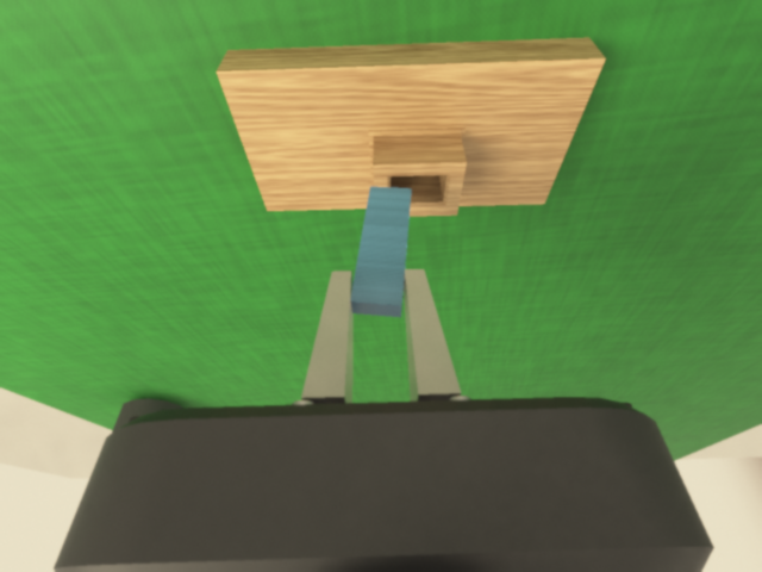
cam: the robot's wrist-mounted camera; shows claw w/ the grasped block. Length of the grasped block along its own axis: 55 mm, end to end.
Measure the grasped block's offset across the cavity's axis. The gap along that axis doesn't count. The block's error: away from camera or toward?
Toward the camera.

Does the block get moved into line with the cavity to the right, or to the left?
right

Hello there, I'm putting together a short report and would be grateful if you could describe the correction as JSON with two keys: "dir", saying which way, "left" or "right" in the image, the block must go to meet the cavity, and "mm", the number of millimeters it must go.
{"dir": "right", "mm": 11.5}

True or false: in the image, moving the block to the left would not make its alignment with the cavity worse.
False

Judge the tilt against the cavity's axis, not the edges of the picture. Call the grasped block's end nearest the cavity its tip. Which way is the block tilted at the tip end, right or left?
Right
